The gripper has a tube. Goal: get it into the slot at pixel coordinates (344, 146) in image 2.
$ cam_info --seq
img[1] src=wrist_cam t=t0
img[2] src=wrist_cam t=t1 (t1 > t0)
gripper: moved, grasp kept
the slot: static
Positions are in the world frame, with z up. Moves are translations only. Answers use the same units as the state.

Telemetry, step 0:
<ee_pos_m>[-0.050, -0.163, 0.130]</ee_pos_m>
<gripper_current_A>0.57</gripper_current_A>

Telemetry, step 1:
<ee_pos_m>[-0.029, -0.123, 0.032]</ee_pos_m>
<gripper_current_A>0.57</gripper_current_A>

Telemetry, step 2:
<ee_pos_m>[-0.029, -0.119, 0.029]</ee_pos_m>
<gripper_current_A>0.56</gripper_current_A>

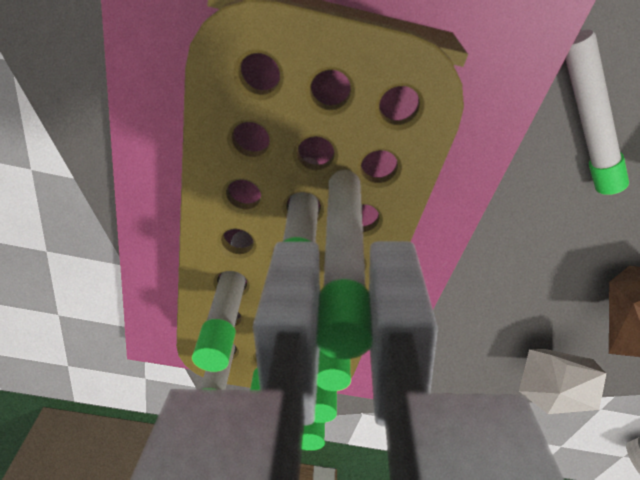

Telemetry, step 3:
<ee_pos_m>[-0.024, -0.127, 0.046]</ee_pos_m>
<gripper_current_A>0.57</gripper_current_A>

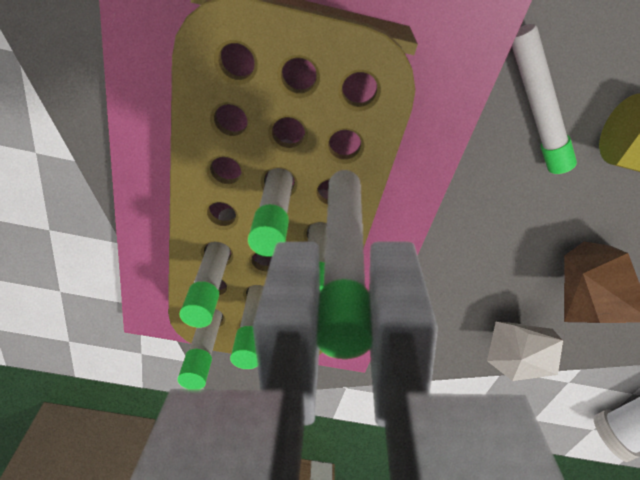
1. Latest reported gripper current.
0.57 A
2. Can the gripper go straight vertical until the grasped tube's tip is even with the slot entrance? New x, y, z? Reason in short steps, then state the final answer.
Now at [-0.024, -0.127, 0.046]
Move by [0.000, 0.000, -0.019]
x: -0.024 + 0.000 = -0.024
y: -0.127 + 0.000 = -0.127
z: 0.046 - 0.019 = 0.027
Final answer: [-0.024, -0.127, 0.027]
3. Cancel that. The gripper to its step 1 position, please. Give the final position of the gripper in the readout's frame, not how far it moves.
[-0.029, -0.123, 0.032]
